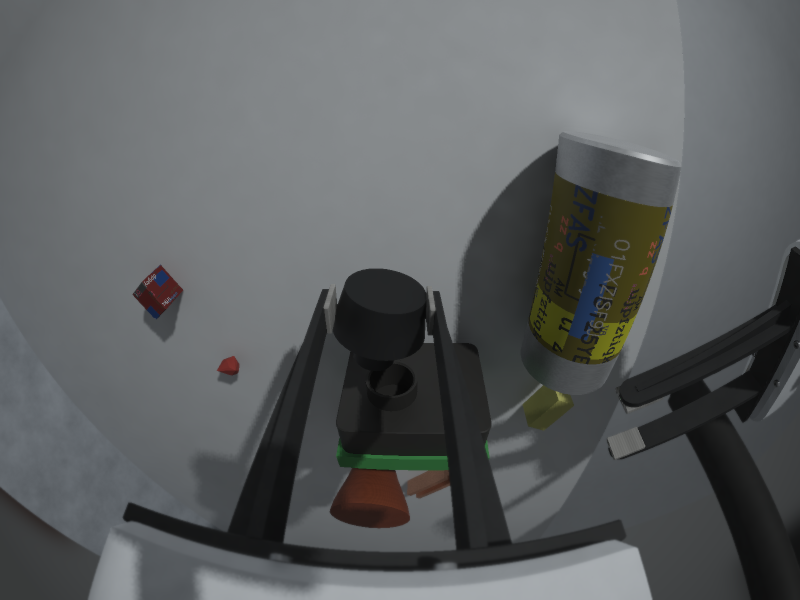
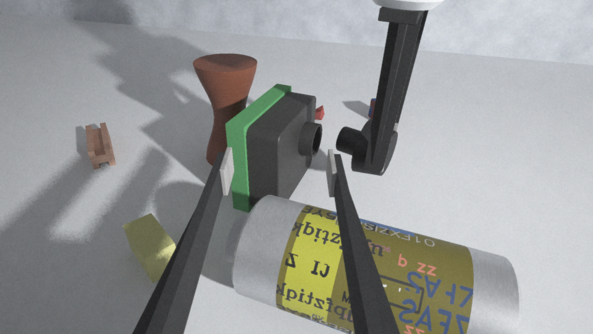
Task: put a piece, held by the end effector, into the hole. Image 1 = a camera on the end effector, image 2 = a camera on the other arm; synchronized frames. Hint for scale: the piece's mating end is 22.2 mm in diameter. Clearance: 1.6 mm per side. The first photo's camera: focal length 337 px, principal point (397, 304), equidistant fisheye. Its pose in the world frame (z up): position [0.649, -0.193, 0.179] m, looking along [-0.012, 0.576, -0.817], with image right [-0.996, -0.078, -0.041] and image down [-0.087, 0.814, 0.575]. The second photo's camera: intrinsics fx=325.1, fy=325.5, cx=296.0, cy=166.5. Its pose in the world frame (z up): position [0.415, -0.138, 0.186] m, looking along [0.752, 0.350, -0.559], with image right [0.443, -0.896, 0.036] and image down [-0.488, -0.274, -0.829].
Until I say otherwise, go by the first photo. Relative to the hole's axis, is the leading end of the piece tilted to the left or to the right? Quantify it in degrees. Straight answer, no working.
11° left
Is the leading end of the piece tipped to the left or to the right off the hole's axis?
left
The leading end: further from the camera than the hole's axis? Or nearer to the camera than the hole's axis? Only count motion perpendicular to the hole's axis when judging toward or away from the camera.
nearer
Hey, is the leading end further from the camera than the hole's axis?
no
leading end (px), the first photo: (373, 356)
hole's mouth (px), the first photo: (391, 377)
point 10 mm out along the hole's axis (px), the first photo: (390, 365)
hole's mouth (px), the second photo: (317, 140)
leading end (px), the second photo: (341, 138)
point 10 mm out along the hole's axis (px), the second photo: (328, 143)
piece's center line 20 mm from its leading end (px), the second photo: (362, 145)
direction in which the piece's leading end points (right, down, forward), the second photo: [-0.85, -0.34, 0.41]
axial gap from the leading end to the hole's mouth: 19.1 mm
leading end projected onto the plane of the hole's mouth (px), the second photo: (320, 133)
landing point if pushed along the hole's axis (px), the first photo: (375, 380)
